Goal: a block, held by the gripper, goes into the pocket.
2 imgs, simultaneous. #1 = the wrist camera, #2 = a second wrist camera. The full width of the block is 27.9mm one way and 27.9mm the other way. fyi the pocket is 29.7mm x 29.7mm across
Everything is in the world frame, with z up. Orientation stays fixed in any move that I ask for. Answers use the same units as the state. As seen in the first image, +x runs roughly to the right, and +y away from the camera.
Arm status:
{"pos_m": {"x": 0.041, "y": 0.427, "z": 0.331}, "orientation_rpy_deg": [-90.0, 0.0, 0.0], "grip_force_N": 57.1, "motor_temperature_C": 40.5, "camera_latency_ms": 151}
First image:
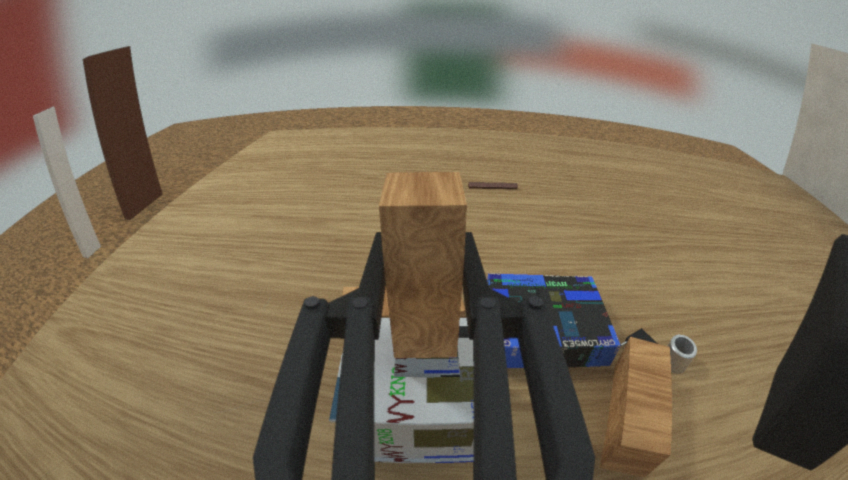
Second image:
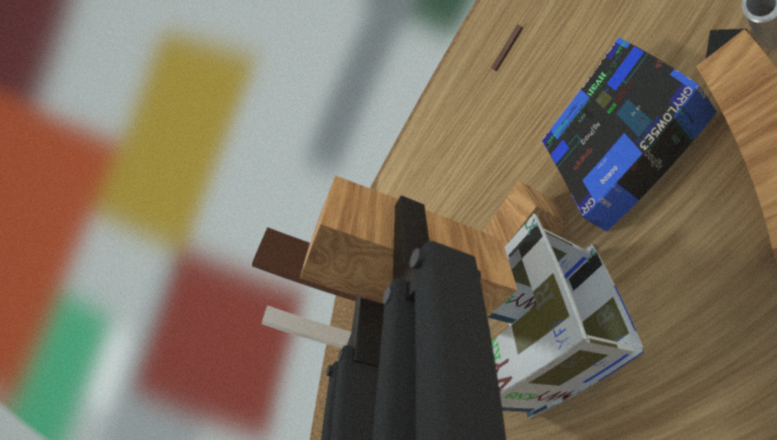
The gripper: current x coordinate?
0.041
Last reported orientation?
[-90.0, 0.0, 0.0]
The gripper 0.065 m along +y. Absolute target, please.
{"x": 0.041, "y": 0.492, "z": 0.331}
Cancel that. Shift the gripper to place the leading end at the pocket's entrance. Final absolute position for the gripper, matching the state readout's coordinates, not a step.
{"x": 0.042, "y": 0.422, "z": 0.324}
